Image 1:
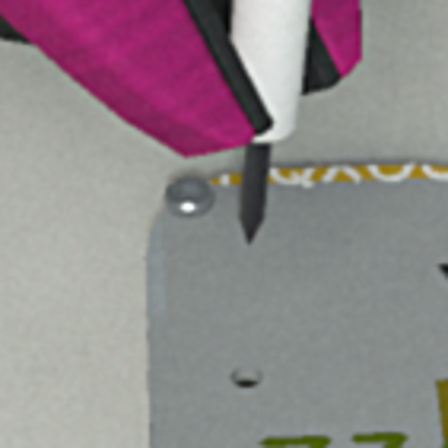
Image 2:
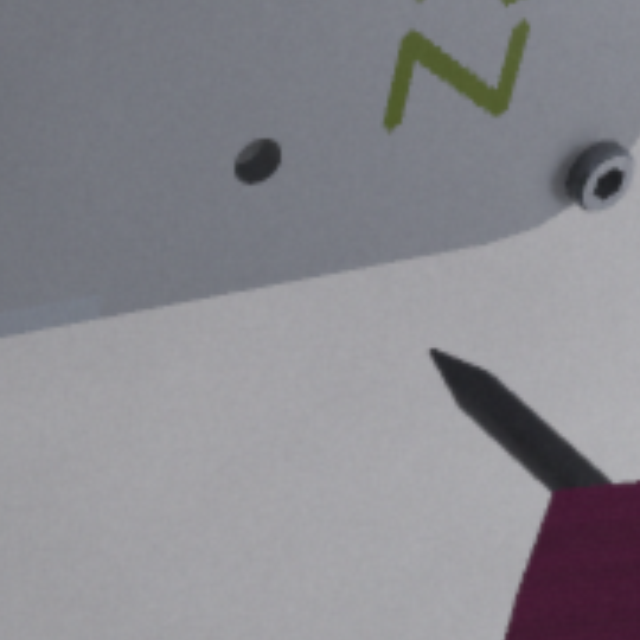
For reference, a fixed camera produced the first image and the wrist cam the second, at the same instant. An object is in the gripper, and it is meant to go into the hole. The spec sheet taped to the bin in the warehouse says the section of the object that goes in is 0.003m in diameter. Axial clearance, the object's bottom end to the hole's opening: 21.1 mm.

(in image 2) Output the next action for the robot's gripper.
Tilt the object's rear end 5 degrees to the left, pivoting on its tip. Then slide it straight in.
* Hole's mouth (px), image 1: [246, 376]
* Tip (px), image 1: [248, 243]
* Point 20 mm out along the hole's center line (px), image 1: [247, 249]
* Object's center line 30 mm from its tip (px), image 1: [267, 47]
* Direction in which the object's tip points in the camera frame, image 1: [-0.14, 0.74, 0.65]
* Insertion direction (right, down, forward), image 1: [-0.07, 0.78, 0.62]
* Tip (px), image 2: [431, 350]
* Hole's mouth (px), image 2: [257, 161]
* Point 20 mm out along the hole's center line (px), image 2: [419, 341]
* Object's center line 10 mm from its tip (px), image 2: [532, 442]
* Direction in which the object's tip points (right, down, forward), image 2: [-0.67, -0.61, 0.42]
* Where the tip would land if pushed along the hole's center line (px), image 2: [259, 159]
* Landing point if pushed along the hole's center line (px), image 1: [247, 377]

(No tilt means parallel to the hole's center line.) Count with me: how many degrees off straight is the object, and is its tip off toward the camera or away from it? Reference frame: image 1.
3 degrees, away from the camera.
